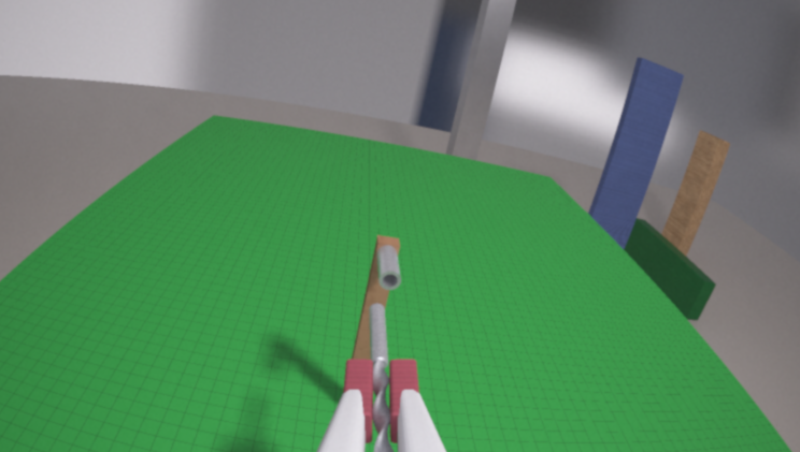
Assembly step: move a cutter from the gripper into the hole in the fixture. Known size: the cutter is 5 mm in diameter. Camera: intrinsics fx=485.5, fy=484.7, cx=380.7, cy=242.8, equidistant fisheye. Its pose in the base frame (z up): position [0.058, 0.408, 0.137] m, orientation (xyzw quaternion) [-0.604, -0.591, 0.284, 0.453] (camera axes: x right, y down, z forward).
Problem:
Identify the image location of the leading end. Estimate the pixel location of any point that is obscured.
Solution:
(376, 308)
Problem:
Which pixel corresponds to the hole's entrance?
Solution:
(390, 280)
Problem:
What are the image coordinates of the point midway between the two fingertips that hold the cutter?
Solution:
(381, 374)
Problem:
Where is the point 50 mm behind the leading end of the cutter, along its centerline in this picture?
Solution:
(383, 433)
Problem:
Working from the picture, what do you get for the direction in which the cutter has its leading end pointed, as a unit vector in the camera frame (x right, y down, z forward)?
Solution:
[-0.04, -0.51, 0.86]
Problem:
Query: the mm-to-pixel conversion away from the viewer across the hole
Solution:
2.4
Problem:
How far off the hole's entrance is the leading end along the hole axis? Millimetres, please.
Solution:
16.1 mm
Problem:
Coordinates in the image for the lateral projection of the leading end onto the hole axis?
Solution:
(392, 306)
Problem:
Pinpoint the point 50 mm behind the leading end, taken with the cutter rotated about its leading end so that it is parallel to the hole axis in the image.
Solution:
(384, 423)
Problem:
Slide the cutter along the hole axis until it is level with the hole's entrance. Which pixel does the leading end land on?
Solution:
(375, 283)
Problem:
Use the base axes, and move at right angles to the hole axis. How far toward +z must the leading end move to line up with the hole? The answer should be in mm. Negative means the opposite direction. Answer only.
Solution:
1.8
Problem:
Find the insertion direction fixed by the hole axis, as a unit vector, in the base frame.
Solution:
[-1.00, 0.10, 0.00]
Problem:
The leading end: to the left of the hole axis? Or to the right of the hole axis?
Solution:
left
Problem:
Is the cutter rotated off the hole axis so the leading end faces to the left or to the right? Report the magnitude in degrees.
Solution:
right, 1 degree
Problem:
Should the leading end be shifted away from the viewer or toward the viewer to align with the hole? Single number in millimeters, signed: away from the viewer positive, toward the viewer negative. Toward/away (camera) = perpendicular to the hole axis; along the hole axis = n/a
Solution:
-0.4
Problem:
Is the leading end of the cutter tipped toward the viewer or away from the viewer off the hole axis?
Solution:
toward
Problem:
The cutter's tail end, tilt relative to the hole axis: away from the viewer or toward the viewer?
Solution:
away
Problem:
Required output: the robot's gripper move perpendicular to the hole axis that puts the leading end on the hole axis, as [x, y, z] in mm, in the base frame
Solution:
[0.5, 5.0, 1.8]
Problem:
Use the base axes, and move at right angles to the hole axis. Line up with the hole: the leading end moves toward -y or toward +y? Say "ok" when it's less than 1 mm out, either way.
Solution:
+y
